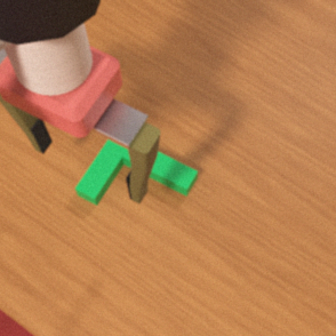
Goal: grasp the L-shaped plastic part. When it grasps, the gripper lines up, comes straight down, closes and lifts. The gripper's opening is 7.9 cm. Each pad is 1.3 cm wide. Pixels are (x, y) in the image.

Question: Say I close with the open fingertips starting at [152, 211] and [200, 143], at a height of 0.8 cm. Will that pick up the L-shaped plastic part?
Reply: Yes.
